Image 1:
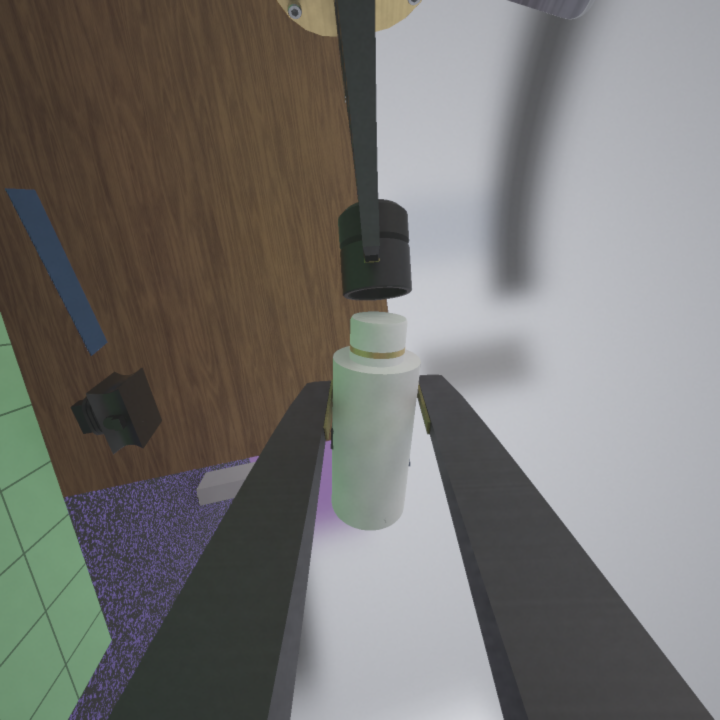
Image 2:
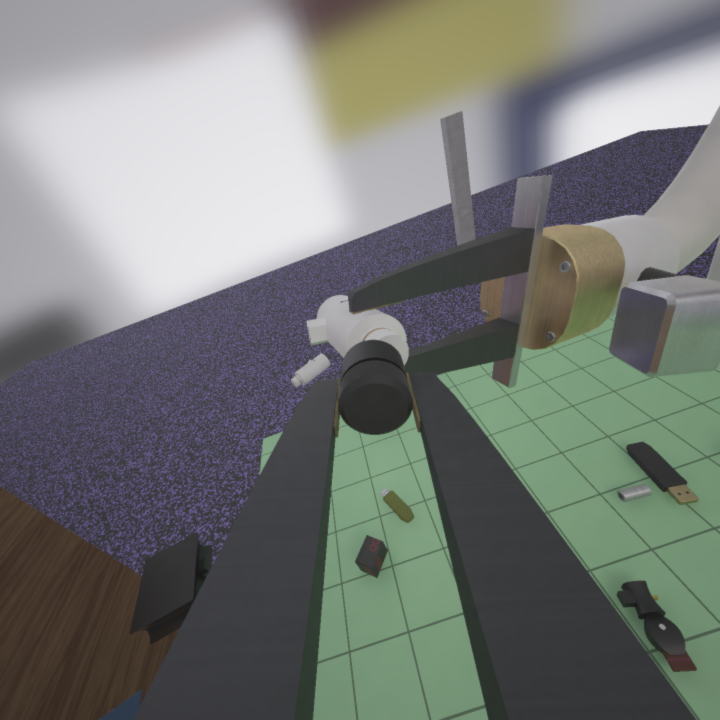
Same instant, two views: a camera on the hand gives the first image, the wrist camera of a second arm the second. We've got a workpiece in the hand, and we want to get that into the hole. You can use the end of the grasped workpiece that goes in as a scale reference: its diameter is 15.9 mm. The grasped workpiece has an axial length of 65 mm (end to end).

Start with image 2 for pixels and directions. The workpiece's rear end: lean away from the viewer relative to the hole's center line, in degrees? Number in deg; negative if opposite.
6

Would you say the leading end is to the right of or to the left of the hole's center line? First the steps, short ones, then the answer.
Leading end at [389, 355], hole at [372, 367]
Gap along the axis ≈ 7.6 mm
Pushed straight in, it lands at [391, 365]
Its miss has a component of 19.0 px to the right
Scale that way ≈ 2.97 px/mm
Offset = 19.0 / 2.97 = 6.4 mm
Final answer: Right

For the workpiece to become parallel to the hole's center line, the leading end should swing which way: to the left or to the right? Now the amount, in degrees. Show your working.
Leading end at [389, 355]
50 mm back along its center line: [348, 325]
If it were straight, that would be at [381, 309]
The difference has a component of 34.7 px to the left
At about 2.02 px/mm, that's 34.7 / 2.02 = 17.2 mm
Its rear end leans asin(17.2 / 50) = 20° that way, so its leading end points to the right
Final answer: 20° left
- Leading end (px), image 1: [379, 317]
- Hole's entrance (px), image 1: [377, 294]
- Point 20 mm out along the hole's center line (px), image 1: [381, 361]
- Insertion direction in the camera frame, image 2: [-0.01, 0.48, -0.88]
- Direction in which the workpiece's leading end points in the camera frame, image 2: [0.32, 0.32, -0.89]
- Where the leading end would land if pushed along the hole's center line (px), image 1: [377, 289]

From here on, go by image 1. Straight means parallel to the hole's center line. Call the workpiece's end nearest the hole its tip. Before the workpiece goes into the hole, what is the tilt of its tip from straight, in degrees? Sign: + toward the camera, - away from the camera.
+20°

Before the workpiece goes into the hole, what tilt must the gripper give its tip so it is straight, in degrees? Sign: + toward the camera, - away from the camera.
-20°
